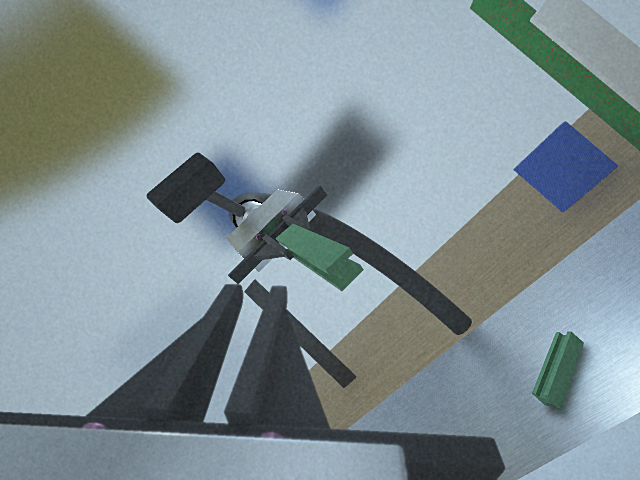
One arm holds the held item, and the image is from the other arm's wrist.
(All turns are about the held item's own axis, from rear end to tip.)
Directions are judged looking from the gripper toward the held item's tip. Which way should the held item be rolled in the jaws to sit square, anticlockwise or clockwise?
clockwise
